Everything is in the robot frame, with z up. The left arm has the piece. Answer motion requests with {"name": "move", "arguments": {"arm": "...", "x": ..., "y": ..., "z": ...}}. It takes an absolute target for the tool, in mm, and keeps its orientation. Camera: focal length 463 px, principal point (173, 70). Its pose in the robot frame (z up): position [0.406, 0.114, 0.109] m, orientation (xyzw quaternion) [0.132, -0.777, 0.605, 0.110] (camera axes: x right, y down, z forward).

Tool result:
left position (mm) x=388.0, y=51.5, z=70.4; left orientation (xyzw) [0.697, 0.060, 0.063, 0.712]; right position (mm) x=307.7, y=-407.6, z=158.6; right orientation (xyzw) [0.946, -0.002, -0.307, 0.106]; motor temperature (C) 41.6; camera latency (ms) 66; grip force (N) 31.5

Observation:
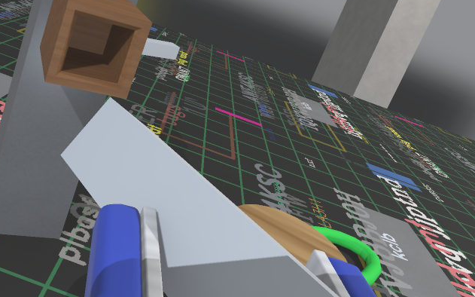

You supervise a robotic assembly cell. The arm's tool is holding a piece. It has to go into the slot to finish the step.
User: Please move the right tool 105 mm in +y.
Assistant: {"name": "move", "arguments": {"arm": "right", "x": 307.7, "y": -302.6, "z": 158.6}}
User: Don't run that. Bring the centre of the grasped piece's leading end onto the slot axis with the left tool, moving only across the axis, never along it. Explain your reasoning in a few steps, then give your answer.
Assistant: Now at x=388.0, y=51.5, z=70.4
Move by x=0.0, y=0.0, z=9.8
x: 388.0 + 0.0 = 388.0
y: 51.5 + 0.0 = 51.5
z: 70.4 + 9.8 = 80.2
So: {"name": "move", "arguments": {"arm": "left", "x": 388.0, "y": 51.5, "z": 80.2}}
